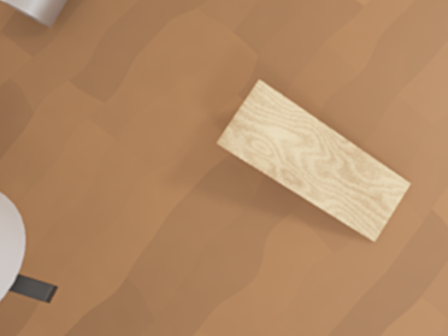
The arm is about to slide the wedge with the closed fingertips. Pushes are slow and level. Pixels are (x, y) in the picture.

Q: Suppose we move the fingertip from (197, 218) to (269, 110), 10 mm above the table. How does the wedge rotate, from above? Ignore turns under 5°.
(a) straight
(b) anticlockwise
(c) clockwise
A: c
